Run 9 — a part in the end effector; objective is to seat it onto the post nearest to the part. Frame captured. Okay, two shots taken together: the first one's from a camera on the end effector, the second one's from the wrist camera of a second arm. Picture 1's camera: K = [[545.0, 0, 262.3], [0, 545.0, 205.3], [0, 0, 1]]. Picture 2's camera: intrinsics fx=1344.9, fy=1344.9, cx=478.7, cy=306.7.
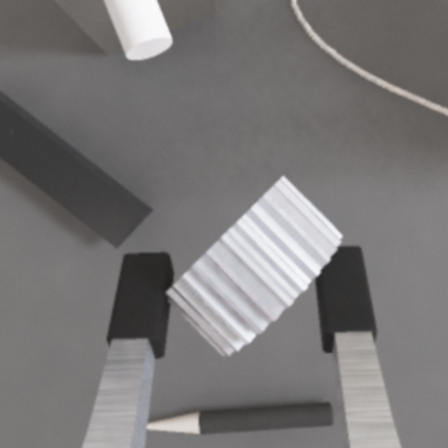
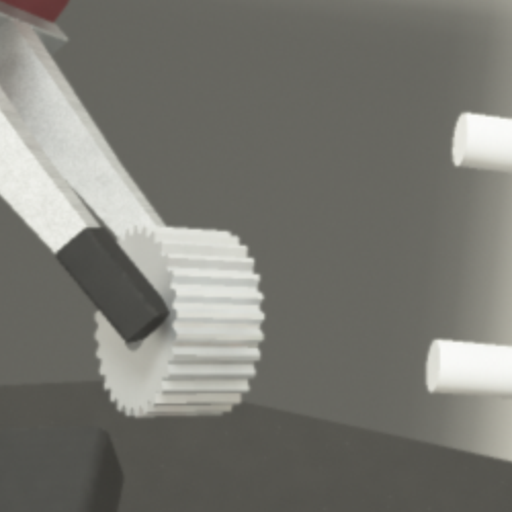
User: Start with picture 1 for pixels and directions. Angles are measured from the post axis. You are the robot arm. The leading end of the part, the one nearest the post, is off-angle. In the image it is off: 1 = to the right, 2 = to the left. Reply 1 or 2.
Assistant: 2
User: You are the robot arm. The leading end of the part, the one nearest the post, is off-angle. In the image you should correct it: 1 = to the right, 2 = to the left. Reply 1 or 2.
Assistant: 1
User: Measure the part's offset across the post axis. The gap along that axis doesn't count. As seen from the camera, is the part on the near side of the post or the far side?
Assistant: near
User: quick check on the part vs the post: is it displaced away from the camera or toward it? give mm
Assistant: toward the camera, 5.3 mm
